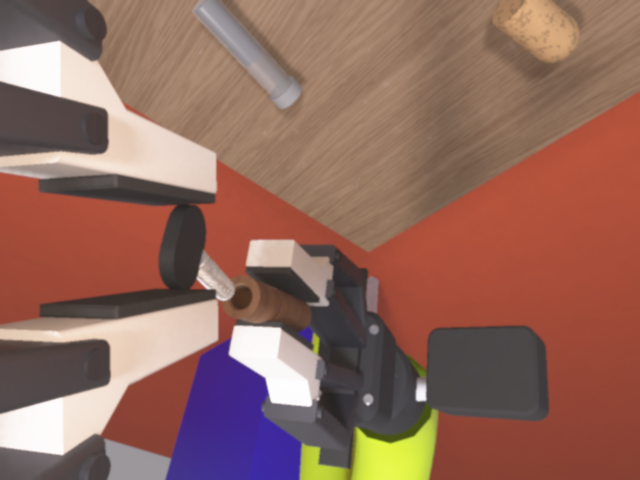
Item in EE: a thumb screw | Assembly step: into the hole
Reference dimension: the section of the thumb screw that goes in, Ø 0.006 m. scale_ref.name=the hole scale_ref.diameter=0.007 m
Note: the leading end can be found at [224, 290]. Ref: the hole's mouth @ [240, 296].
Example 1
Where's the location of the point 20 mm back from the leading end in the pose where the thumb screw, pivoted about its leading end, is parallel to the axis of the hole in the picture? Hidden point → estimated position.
[184, 276]
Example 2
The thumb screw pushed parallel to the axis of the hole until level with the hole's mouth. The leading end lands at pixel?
[239, 295]
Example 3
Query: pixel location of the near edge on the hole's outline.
[250, 300]
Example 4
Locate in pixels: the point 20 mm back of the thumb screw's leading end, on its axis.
[198, 262]
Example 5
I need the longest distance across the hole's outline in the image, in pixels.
24
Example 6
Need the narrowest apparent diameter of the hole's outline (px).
21
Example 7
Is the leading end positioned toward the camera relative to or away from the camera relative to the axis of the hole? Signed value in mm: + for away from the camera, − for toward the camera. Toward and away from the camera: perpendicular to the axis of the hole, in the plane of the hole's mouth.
0.2
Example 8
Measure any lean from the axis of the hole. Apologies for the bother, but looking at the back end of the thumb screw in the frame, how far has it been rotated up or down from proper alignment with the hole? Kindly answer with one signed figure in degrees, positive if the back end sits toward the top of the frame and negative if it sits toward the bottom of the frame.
+12°
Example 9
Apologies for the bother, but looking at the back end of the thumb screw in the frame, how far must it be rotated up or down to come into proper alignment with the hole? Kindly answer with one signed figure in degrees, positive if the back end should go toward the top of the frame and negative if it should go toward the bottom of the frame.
-12°
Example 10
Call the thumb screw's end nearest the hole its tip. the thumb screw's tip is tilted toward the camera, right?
no
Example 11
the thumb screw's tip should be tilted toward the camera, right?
yes
